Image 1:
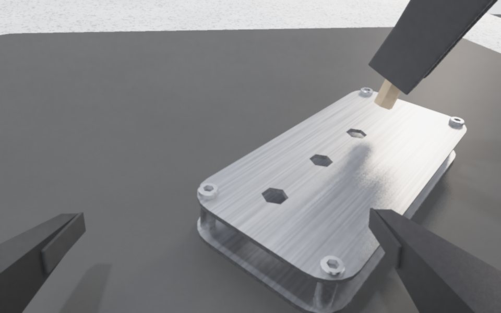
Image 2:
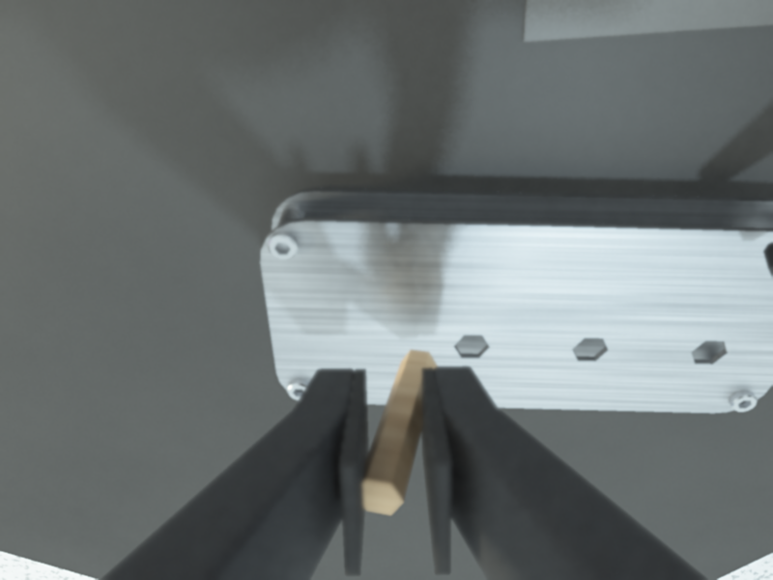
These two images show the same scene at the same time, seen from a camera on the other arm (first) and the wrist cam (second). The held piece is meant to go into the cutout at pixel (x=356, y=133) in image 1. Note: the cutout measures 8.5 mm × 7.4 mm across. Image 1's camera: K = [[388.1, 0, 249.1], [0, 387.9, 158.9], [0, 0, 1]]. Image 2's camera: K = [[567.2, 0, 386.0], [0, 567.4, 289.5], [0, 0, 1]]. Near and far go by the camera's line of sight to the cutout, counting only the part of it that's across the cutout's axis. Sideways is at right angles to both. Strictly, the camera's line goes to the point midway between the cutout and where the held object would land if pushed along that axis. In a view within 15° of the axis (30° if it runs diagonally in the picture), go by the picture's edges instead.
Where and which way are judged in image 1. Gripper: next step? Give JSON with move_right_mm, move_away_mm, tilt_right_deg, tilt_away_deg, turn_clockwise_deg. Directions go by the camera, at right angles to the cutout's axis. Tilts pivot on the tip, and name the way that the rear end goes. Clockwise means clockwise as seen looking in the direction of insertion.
{"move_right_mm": -7.1, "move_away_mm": -11.1, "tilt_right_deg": -12, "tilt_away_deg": -9, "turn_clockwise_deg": 2}
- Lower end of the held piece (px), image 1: (382,105)
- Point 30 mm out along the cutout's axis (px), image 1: (375,61)
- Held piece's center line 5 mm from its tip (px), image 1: (388,94)
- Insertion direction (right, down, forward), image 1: [-0.07, 0.83, 0.55]
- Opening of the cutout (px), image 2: (471,346)
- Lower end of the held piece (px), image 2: (419,363)
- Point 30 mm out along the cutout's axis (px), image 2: (486,451)
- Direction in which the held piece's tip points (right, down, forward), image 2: [0.22, -0.46, 0.86]
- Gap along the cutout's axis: 9.5 mm
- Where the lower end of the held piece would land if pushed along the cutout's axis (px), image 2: (418,335)
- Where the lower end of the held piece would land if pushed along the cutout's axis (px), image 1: (376,125)
